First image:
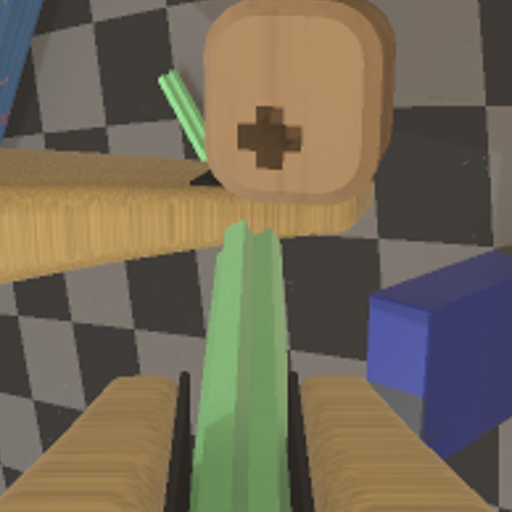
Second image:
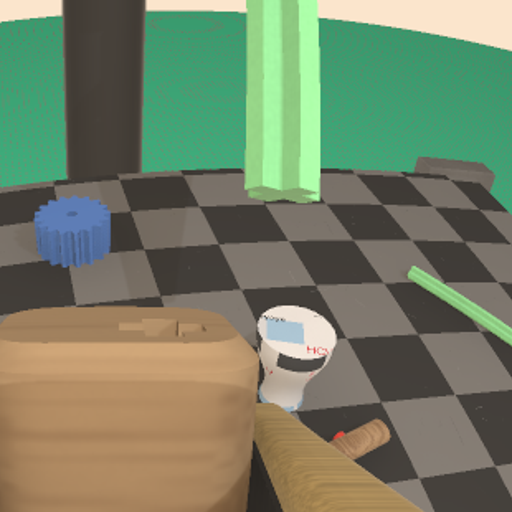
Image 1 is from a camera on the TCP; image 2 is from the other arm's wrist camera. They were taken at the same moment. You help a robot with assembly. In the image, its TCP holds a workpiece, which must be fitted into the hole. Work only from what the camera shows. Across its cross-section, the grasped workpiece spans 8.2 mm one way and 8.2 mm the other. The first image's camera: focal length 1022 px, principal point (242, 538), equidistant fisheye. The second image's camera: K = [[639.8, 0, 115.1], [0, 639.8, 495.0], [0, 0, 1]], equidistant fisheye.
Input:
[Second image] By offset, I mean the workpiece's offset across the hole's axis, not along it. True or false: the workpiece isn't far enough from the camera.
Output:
False
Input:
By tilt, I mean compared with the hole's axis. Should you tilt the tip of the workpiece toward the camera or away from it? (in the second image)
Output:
away
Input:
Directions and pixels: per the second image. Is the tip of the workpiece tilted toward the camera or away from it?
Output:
toward
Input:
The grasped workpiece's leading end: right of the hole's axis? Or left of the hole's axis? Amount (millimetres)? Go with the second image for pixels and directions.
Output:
12.5 mm right
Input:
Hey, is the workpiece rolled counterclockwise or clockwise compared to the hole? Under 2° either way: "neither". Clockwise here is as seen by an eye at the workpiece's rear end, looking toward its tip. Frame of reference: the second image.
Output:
counterclockwise
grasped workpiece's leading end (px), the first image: (249, 249)
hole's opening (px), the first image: (269, 138)
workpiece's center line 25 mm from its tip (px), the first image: (246, 320)
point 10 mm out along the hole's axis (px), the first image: (255, 150)
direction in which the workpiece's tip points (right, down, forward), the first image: [0.02, -0.57, 0.82]
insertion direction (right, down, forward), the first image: [0.22, -0.53, 0.82]
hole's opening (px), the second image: (162, 326)
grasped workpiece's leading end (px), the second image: (283, 194)
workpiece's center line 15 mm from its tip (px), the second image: (284, 69)
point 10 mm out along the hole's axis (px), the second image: (163, 235)
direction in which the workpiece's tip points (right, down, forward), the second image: [-0.04, 0.97, 0.26]
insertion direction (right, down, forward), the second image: [0.00, 0.90, 0.44]
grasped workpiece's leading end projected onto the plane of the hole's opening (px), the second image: (275, 329)
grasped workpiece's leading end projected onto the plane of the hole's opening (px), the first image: (270, 221)
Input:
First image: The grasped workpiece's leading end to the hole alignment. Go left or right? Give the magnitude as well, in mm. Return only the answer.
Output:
0.2 mm left
